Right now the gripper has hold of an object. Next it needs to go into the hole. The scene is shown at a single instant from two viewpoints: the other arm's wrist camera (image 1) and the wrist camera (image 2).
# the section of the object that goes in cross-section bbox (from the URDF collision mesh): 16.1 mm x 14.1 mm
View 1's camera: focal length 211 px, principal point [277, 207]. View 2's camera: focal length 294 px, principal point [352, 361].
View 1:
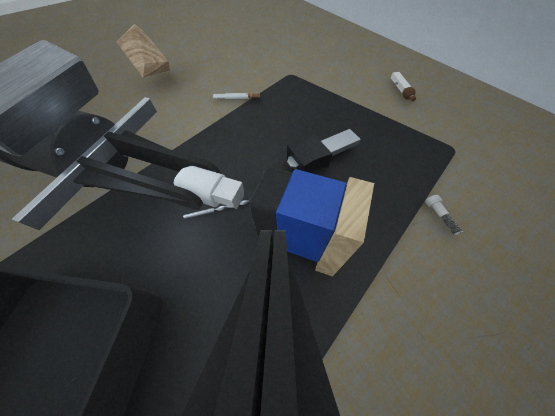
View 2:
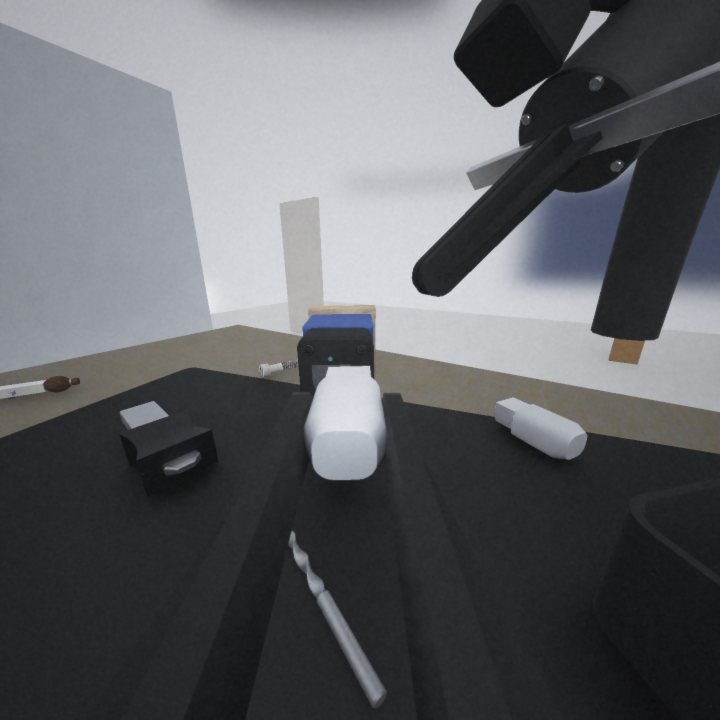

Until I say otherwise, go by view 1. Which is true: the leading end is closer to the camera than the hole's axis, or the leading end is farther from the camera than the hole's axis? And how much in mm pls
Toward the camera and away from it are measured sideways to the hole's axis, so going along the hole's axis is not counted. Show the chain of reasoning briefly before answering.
View 1: leading end at [239, 197], hole at [262, 196]
View 2: leading end at [349, 383], hole at [331, 380]
Let g be the gap along the axis, d the offset away from view 1's camera, and s the offset downward in view 1
s ≈ 5.4 mm
In view 1 it looks 15.2 mm out along the axis: 0.96 g - 0.27 d + 0.01 s = 15.2
In view 2 it looks -0.6 mm out along the axis: 0.4 g + 0.89 d + 0.23 s = -0.6
Solving: g = 13.5 mm, d = -8.1 mm
Final answer: 8.1 mm closer
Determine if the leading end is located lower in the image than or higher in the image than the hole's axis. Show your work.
Leading end at [239, 197], hole at [262, 196]
Gap along the axis ≈ 13.5 mm
Pushed straight in, it lands at [256, 202]
Its miss has a component of 7.7 px down in the image
Scale that way ≈ 1.42 px/mm
Offset = 7.7 / 1.42 = 5.4 mm
Final answer: Lower
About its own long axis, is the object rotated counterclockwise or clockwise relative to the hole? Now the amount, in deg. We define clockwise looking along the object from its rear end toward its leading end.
1° counterclockwise
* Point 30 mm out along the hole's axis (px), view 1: [225, 185]
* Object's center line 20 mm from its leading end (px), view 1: [213, 189]
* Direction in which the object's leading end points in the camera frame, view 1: [0.94, 0.29, -0.19]
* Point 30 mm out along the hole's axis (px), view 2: [323, 413]
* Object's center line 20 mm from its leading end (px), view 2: [348, 406]
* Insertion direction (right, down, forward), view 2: [0.02, -0.33, 0.94]
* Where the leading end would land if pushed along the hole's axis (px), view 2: [350, 370]
